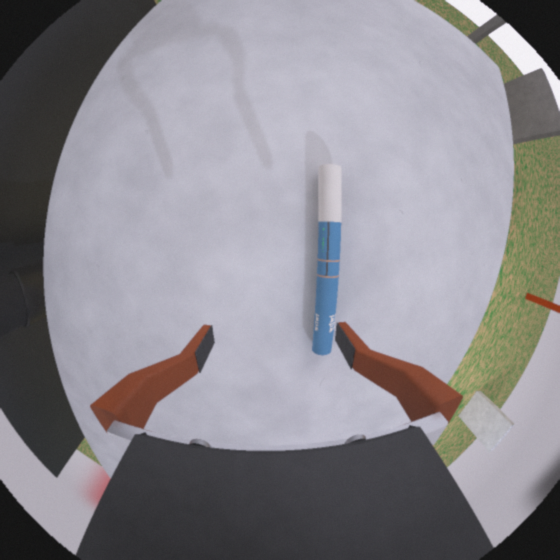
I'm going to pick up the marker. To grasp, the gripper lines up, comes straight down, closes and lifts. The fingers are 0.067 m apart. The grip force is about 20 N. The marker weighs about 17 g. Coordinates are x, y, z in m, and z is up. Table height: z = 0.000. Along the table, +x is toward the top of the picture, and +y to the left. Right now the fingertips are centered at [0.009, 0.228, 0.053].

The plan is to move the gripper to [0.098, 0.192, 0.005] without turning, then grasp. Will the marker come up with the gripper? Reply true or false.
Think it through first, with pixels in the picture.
Open fingertips: [276, 181] and [366, 186]
Their height above the table: 0.005 m
Way in: clear.
The fingers overlap it by 0.011 m from their tips.
Width at the pads: 0.015 m
Once gripped, the pads press on it head-on.
Weight: about 17 g
Center of mass: [328, 263], 0.058 m horizontally from the middle of where it's gripped
The pads can hold that.
Answer: true

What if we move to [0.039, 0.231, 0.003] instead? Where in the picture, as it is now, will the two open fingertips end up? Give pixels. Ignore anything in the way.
[223, 265] and [315, 263]

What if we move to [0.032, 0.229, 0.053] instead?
[206, 293] and [336, 291]
